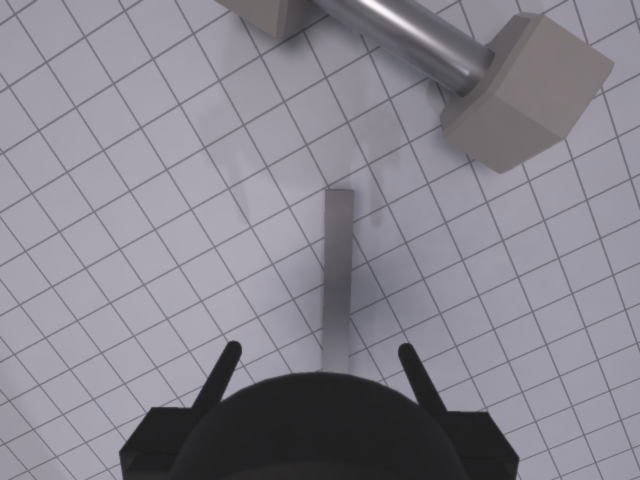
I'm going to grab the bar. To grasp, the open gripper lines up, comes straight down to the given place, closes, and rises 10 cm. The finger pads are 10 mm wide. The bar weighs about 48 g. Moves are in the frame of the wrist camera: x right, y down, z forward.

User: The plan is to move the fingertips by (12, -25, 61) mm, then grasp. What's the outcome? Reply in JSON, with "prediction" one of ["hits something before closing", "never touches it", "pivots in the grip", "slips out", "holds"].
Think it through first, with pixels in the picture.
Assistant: Open fingertips: (281, 281) and (391, 283)
Their height above the table: 6 mm
Way in: clear.
The fingers overlap it by 15 mm from their tips.
Width at the pads: 17 mm
Once gripped, the pads press on it head-on.
Weight: about 48 g
Center of mass: (336, 294), 7 mm horizontally from the middle of where it's gripped
The pads can hold that.
Answer: {"prediction": "holds"}

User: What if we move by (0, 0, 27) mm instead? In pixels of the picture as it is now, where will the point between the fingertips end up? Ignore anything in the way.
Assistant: (319, 333)

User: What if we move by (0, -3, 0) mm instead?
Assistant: (319, 342)

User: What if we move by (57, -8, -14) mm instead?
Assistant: (443, 342)

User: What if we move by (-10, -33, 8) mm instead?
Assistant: (301, 282)
